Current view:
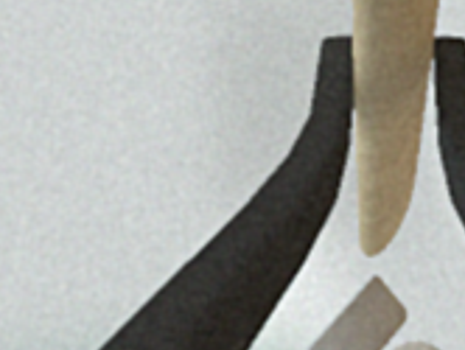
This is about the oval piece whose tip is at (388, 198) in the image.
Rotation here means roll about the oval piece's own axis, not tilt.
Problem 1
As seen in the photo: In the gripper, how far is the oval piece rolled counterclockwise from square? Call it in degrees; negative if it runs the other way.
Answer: -21
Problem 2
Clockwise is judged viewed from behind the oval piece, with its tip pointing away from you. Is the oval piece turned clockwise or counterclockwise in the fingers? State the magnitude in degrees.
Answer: Clockwise, 21°
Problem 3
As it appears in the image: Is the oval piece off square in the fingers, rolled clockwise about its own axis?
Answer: Yes
